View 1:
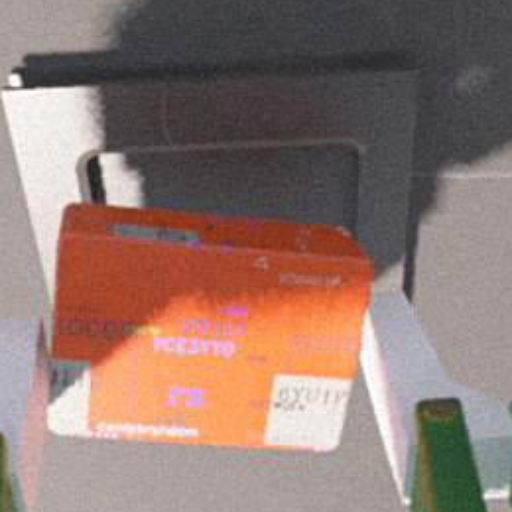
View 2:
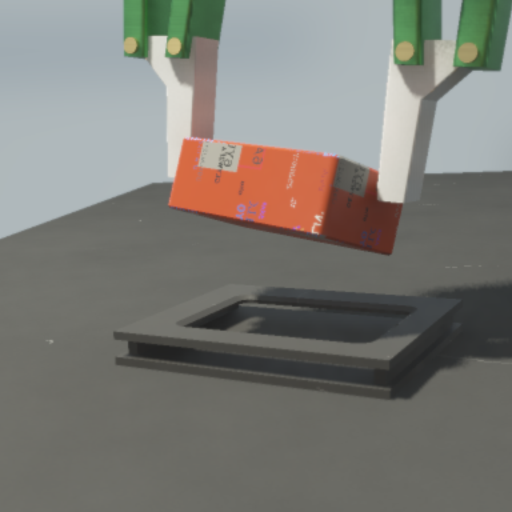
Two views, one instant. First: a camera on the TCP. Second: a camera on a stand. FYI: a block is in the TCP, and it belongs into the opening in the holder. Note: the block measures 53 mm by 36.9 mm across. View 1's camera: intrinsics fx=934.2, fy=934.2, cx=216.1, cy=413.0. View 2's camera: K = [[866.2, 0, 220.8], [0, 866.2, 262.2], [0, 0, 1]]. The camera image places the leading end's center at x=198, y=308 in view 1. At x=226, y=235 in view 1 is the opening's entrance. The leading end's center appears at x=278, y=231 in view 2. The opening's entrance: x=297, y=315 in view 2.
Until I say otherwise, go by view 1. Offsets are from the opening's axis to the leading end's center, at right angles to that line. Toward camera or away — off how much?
1.4 mm away from the camera.

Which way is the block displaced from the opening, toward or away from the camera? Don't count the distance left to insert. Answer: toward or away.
away
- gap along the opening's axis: 23.6 mm
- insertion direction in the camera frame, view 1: [0.04, -0.69, 0.73]

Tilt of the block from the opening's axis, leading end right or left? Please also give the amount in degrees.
7° left

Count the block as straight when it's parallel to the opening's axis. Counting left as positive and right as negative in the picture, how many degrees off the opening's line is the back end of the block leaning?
-7°
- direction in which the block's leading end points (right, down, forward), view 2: [-0.22, 0.98, 0.02]

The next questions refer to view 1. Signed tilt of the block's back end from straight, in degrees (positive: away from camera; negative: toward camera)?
-16°

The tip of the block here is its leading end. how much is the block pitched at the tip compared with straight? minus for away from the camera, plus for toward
-16°
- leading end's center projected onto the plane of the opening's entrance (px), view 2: x=281, y=315

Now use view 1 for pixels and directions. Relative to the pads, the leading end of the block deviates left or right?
left
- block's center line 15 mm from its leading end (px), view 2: x=289, y=178
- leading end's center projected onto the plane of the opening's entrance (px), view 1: x=204, y=239

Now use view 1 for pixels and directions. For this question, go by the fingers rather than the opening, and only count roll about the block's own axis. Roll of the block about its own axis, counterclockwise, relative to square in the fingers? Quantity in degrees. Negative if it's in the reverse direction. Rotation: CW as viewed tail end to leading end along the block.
-11
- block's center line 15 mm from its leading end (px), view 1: x=205, y=339

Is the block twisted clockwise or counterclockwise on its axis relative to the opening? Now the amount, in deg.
12° clockwise

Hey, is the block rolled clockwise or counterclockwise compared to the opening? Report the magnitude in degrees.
12° clockwise
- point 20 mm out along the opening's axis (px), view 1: x=222, y=292
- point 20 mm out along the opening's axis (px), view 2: x=294, y=244

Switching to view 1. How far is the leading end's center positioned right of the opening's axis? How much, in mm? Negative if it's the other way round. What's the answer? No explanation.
-4.4
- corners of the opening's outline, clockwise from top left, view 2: x=178, y=324, x=243, y=295, x=413, y=307, x=366, y=342
